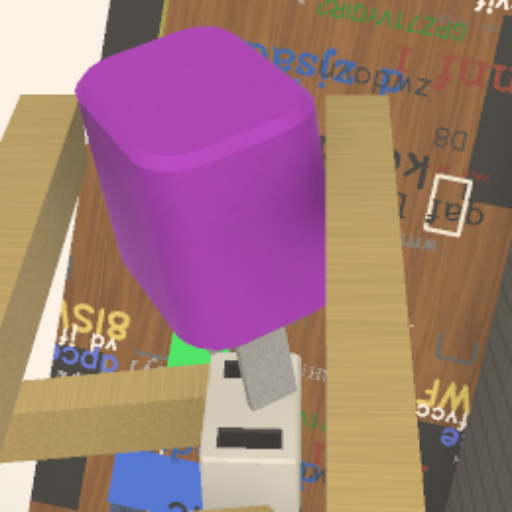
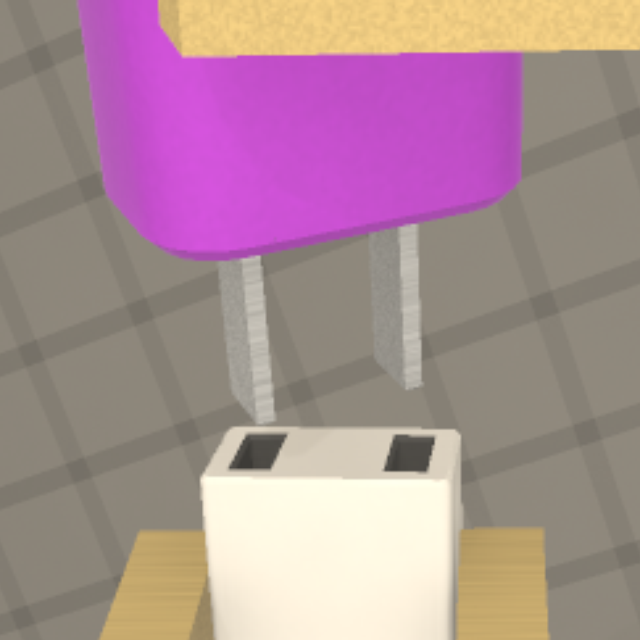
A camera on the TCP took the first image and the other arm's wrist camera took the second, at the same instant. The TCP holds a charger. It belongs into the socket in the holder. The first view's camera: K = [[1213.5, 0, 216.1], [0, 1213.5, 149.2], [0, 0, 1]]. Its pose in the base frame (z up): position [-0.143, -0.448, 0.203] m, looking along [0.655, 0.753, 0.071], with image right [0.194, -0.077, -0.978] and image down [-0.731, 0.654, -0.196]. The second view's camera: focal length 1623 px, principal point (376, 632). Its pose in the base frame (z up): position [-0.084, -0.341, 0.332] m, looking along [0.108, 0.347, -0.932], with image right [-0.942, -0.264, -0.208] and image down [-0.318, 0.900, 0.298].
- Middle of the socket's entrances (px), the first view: (252, 402)
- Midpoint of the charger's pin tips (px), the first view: (250, 371)
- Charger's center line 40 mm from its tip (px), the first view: (192, 108)
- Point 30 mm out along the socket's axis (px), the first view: (246, 216)
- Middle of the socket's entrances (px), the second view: (333, 452)
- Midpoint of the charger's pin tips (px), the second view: (326, 393)
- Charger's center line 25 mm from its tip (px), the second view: (305, 82)
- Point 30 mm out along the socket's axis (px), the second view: (316, 73)
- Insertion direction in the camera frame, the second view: [0.03, 0.89, 0.46]
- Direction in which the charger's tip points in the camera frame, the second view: [0.04, 0.82, 0.58]
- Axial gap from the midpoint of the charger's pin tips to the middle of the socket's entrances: 5.1 mm
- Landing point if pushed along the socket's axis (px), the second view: (329, 452)
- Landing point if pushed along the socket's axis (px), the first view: (251, 400)

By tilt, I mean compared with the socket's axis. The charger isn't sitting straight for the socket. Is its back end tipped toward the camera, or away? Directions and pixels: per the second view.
Toward

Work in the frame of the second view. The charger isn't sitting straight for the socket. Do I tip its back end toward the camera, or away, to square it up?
Away

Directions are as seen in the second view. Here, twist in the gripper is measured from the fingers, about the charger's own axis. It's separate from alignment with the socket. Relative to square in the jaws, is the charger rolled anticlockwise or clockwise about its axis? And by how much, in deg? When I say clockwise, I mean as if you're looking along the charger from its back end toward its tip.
Anticlockwise, 29 degrees

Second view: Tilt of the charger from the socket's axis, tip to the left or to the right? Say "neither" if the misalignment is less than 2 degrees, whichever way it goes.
neither

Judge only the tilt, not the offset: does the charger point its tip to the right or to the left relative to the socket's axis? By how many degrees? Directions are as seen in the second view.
Right, 1 degree

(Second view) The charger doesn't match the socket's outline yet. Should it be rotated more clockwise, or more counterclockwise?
It should be rotated more clockwise.
